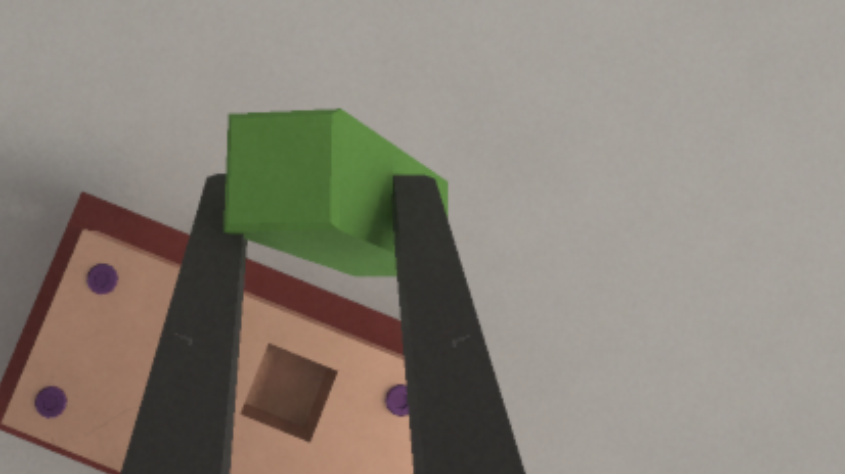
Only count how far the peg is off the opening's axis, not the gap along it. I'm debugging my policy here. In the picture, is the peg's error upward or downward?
Upward

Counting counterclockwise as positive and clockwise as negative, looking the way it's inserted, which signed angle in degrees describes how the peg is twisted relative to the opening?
21°

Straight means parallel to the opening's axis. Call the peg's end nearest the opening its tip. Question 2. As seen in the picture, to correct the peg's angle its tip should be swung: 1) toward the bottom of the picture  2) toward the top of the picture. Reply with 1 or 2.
2

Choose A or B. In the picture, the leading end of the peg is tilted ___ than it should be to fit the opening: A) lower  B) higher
A

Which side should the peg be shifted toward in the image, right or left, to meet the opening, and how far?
Left, 11.4 mm

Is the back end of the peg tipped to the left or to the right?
left

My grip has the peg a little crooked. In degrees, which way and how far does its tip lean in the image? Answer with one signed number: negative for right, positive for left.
-21°

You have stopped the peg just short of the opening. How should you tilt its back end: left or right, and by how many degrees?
Right, 21°
